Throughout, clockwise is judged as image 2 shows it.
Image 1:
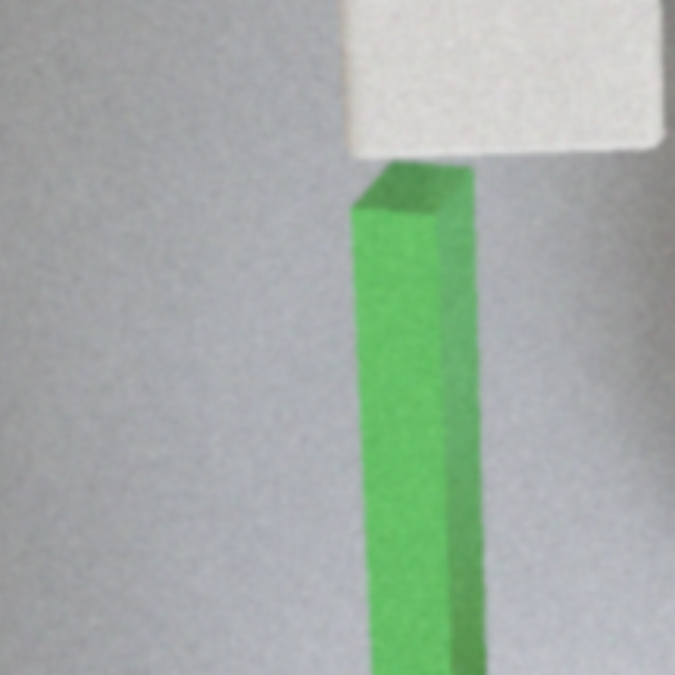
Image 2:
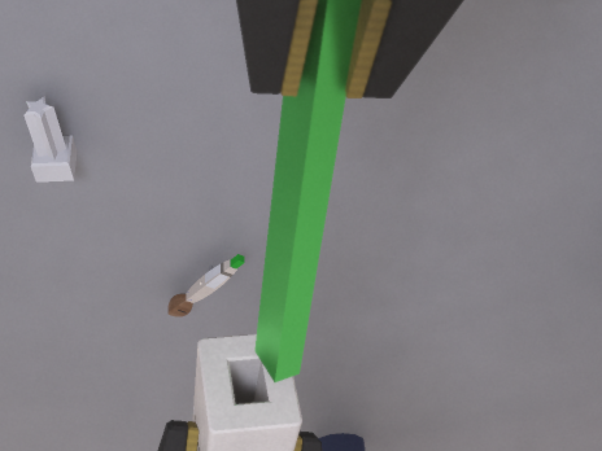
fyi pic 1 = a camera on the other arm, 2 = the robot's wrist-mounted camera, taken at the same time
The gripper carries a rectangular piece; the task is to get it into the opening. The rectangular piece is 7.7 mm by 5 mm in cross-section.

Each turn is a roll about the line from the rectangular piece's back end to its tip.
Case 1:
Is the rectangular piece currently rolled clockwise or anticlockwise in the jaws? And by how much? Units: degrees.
anticlockwise, 24.2°
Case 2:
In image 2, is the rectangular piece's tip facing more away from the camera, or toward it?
away
